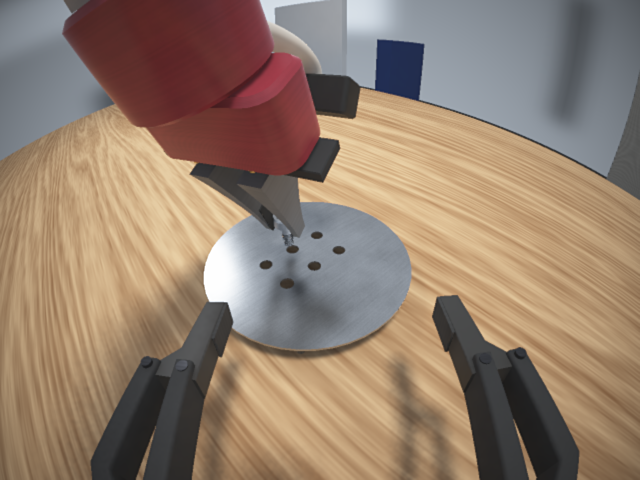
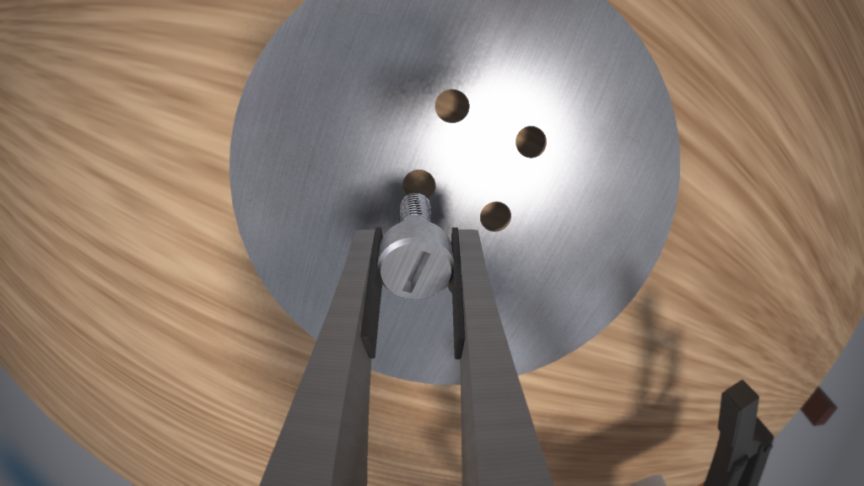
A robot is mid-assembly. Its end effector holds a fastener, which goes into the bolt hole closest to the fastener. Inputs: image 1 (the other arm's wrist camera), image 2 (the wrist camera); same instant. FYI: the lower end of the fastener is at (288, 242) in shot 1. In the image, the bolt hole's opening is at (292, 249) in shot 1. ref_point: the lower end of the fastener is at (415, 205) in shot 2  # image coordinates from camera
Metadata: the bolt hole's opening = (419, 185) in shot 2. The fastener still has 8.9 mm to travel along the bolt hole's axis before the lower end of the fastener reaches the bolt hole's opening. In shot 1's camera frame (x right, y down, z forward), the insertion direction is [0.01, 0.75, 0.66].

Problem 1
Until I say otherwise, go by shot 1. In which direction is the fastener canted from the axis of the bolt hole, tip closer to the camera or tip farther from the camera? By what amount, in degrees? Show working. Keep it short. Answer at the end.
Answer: Tip at (288, 242)
10 mm back along its center line: (286, 233)
If it were straight, that would be at (287, 231)
The difference has a component of 1.5 px closer to the camera
At about 0.87 px/mm, that's 1.5 / 0.87 = 1.7 mm
Its rear end leans asin(1.7 / 10) = 10° that way, so its tip points farther from the camera
Answer: farther, 10°
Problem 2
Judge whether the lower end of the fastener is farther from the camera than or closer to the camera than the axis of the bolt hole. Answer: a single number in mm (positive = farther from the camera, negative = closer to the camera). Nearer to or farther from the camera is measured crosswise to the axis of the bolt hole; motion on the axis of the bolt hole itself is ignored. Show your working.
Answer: Shot 1: tip at (288, 242), bolt hole at (292, 249)
Shot 2: tip at (415, 205), bolt hole at (419, 185)
Let g be the gap along the axis, d the offset away from shot 1's camera, and s the offset to the right in shot 1
s ≈ -2.4 mm
In shot 1 it looks 5.2 mm out along the axis: 0.76 g + 0.65 d = 5.2
In shot 2 it looks 5.4 mm out along the axis: 0.23 g - 0.72 d - 0.65 s = 5.4
Solving: g = 9.0 mm, d = -2.5 mm
Answer: -2.5
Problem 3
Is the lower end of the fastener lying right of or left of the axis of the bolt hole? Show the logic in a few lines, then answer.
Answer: Tip at (288, 242), bolt hole at (292, 249)
Gap along the axis ≈ 8.9 mm
Pushed straight in, it lands at (289, 251)
Its miss has a component of 3.2 px left
Scale that way ≈ 1.34 px/mm
Offset = 3.2 / 1.34 = 2.4 mm
Answer: left
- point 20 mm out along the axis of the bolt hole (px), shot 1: (290, 227)
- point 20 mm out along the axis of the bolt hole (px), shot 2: (415, 206)
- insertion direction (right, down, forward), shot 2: [0.00, -0.39, 0.92]
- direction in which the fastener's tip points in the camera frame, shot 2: [-0.05, -0.55, 0.84]
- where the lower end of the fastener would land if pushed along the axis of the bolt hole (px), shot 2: (416, 197)
